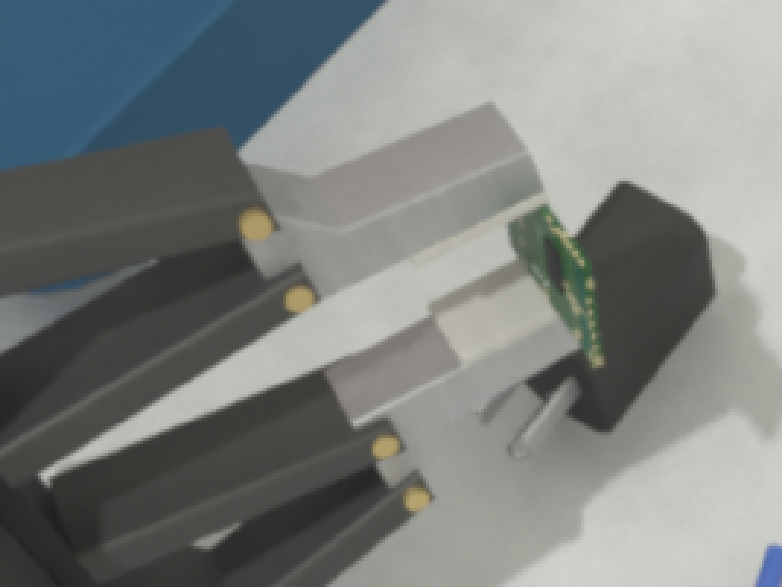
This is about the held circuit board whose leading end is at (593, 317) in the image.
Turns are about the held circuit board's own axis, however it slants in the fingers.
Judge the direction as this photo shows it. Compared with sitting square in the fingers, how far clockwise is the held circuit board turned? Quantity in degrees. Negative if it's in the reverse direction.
12
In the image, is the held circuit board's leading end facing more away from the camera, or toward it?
toward
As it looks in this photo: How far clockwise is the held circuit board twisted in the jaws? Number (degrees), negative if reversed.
12
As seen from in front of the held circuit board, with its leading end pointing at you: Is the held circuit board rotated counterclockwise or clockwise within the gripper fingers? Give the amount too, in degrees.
clockwise, 12 degrees
